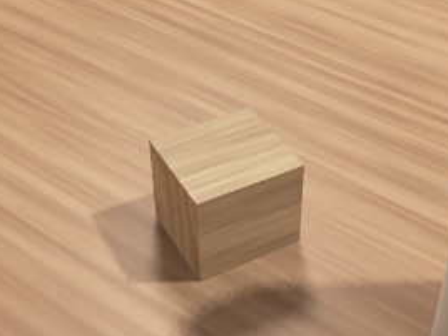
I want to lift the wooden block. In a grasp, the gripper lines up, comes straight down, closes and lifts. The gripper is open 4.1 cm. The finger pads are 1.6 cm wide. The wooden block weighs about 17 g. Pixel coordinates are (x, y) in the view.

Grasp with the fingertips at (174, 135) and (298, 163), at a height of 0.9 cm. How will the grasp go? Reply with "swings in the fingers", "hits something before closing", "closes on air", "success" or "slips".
slips
